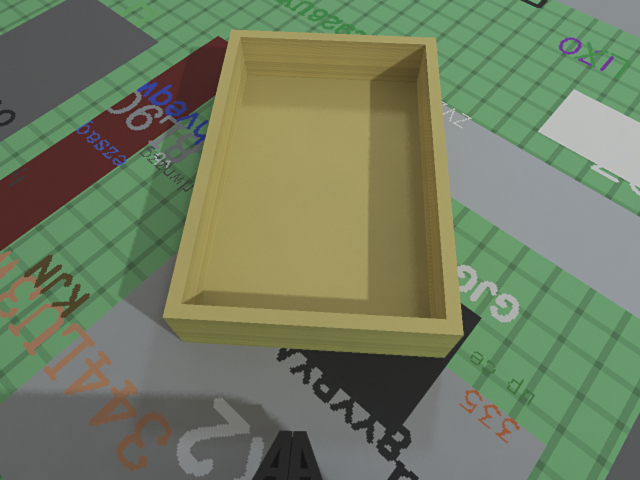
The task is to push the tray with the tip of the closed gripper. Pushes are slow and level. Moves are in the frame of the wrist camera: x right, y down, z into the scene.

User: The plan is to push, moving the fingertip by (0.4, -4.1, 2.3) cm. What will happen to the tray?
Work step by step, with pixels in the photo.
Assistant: The push goes from (293, 450) to (312, 279).
In the photo, it goes mostly up.
The center of mass is at (323, 179).
The push's line passes through the center of mass.
Pushing up, through the center of mass, slides it with almost no turn.
Answer: It slides along with almost no turn.
